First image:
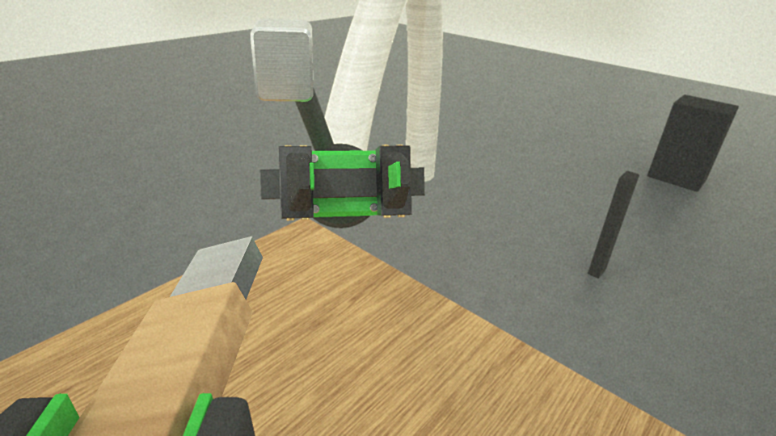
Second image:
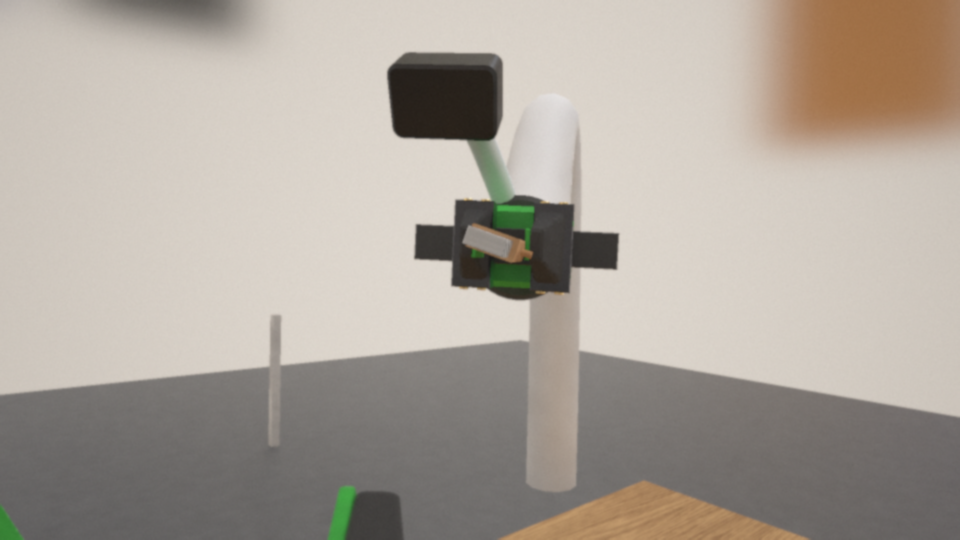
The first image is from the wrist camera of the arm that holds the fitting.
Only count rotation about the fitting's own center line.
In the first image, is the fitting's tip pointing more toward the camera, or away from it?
away
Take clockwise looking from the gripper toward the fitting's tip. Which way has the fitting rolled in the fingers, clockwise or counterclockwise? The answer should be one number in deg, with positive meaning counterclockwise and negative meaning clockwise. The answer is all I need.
17.0
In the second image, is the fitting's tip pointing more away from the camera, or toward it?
toward
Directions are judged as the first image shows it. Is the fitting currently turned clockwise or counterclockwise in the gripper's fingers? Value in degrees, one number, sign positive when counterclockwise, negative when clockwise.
17.0
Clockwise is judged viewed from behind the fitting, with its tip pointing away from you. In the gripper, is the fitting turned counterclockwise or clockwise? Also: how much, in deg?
17.0° counterclockwise
